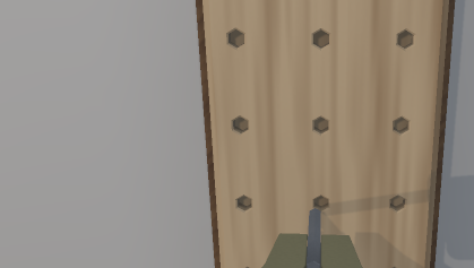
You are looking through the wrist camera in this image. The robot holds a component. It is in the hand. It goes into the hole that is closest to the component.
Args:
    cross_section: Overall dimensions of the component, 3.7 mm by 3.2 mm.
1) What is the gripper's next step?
Move the component 1.7 mm right and 2.3 mm closer to the camera. Then slide it straight in.
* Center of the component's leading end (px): (315, 213)
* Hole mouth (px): (321, 204)
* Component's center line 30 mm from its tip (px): (313, 260)
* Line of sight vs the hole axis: 20°
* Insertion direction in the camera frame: [-0.01, -0.38, 0.92]
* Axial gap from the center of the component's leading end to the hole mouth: 1.9 mm
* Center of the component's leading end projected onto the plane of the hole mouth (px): (315, 211)
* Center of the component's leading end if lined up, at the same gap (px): (321, 206)
